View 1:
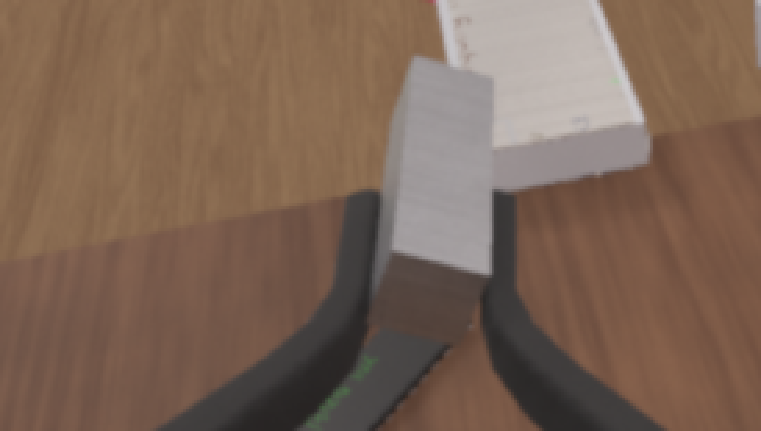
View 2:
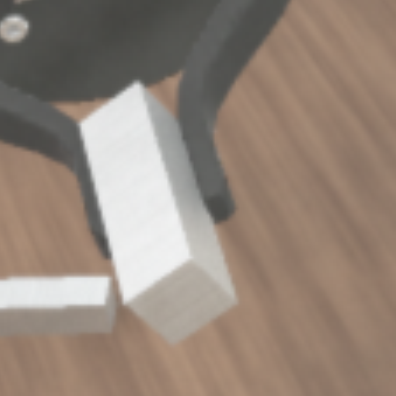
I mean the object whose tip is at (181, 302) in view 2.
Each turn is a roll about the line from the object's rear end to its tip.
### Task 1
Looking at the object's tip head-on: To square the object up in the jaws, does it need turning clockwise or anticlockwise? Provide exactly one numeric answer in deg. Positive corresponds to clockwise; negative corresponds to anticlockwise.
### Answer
18.6
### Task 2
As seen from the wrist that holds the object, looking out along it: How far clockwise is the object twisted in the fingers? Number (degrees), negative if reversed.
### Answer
18.6
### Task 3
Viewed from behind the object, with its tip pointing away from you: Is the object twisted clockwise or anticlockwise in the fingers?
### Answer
clockwise
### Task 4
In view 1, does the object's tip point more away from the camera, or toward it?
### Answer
away
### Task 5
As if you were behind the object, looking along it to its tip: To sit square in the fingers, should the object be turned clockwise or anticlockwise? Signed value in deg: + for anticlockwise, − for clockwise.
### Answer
18.6
